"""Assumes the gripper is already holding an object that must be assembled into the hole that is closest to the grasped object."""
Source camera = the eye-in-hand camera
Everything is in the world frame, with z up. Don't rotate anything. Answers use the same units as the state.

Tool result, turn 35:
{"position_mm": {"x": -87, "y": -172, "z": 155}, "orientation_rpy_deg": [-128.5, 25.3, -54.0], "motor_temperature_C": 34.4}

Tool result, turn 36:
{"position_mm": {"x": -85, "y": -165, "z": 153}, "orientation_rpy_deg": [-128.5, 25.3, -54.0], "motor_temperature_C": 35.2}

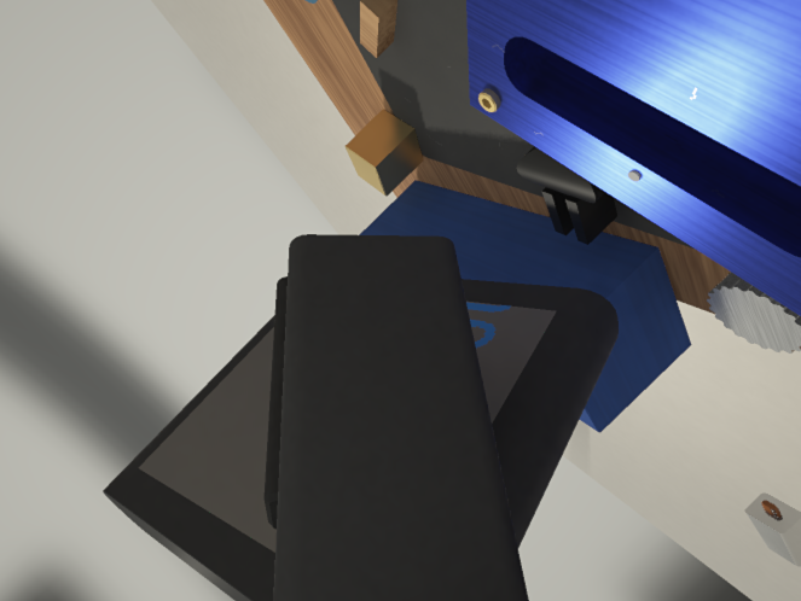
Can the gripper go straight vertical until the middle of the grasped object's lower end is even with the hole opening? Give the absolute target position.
{"x": -85, "y": -165, "z": 117}

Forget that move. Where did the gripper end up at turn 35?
{"x": -87, "y": -172, "z": 155}
